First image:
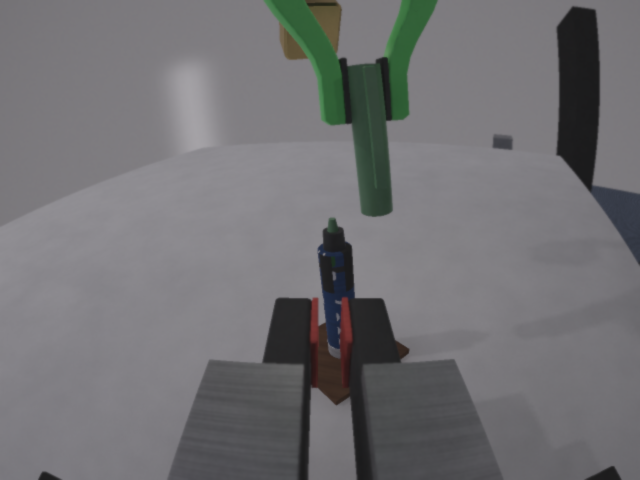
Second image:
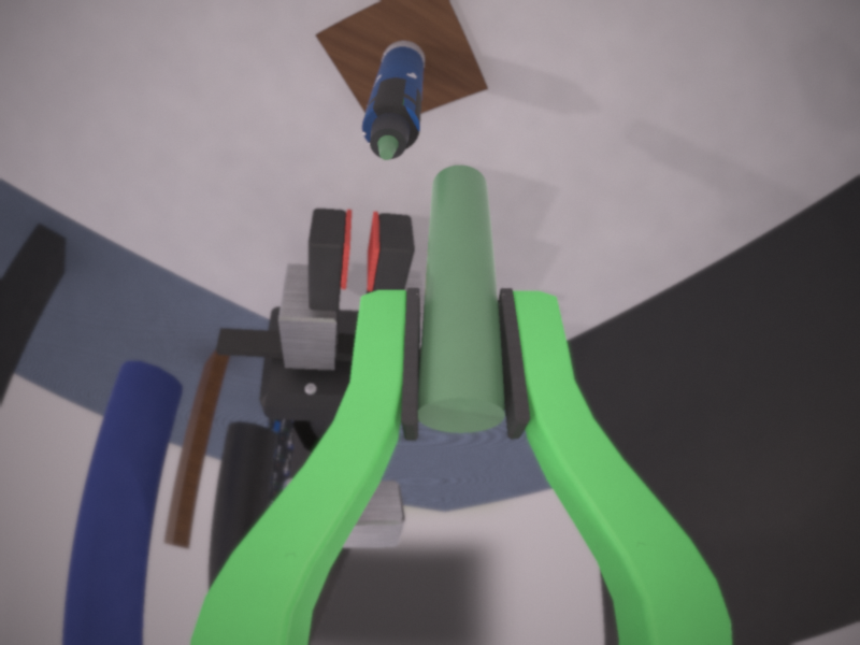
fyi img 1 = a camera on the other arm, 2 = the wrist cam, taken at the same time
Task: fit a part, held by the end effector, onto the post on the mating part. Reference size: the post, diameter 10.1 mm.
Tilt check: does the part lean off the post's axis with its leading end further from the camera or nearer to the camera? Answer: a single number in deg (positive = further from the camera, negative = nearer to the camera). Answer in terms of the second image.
0.5
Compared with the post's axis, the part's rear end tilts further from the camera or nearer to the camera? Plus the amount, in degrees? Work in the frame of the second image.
nearer, 0.5 degrees
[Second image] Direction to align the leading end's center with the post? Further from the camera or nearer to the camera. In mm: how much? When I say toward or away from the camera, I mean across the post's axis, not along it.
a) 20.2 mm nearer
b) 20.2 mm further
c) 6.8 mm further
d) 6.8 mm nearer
d
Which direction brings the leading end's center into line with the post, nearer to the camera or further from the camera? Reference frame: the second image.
nearer
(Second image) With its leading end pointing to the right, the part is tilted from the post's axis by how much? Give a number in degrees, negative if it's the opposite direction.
2.3
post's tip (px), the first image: (332, 218)
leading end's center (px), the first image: (376, 210)
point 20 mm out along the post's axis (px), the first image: (327, 172)
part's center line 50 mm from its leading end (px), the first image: (364, 85)
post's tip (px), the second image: (386, 155)
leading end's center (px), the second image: (459, 187)
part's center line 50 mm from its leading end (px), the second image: (461, 371)
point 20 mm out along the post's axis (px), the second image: (377, 206)
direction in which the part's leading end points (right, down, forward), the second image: [0.04, -0.80, 0.60]
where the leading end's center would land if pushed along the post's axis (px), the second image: (459, 180)
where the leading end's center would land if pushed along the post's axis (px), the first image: (377, 217)
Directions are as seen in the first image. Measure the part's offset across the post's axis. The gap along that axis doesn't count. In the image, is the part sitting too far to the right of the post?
Yes
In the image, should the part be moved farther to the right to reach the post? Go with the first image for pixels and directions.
No
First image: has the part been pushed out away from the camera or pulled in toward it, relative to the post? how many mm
pulled in toward the camera, 2.2 mm
